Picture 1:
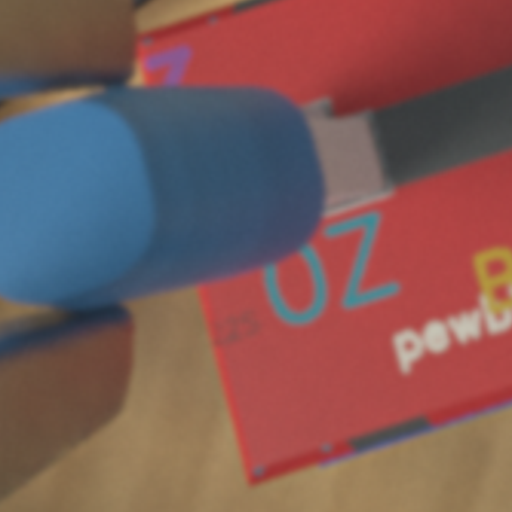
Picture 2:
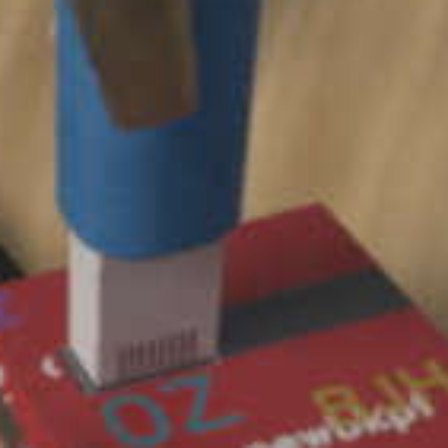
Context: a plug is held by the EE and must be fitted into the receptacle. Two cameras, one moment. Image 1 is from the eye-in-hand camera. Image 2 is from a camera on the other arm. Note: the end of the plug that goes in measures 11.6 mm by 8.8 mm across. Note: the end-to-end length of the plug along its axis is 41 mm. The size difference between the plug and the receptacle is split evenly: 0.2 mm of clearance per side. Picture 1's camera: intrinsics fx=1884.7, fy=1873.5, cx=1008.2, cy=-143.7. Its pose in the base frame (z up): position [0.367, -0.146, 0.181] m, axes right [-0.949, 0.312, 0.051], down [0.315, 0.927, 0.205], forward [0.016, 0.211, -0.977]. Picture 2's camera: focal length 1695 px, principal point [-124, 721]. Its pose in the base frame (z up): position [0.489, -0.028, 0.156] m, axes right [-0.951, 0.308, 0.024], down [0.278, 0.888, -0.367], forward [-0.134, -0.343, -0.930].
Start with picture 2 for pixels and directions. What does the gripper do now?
It's lined up and straight, so guide it straight in.
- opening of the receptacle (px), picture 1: [314, 174]
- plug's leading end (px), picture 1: [314, 173]
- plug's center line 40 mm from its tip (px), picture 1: [59, 201]
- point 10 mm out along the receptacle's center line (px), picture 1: [262, 179]
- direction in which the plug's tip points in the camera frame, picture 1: [0.06, 0.12, 0.99]
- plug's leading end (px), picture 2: [141, 353]
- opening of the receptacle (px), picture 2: [140, 355]
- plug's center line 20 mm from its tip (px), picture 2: [150, 159]
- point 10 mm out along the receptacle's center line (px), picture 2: [144, 262]
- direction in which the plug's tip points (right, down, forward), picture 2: [0.08, 0.65, 0.76]
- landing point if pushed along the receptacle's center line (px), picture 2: [141, 354]
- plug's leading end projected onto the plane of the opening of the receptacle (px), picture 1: [315, 173]
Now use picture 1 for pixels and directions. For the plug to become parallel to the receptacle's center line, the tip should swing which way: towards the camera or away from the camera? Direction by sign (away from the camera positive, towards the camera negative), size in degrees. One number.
0
